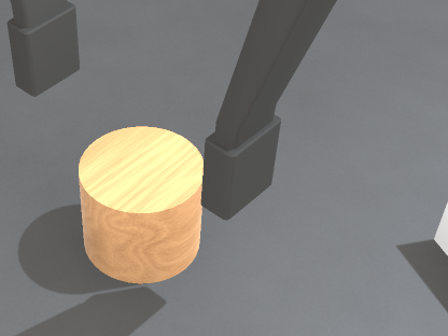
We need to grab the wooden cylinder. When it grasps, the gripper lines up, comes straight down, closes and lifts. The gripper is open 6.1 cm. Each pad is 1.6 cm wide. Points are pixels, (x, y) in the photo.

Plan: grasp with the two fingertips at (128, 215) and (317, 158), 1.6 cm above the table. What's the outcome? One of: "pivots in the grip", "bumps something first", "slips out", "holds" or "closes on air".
bumps something first
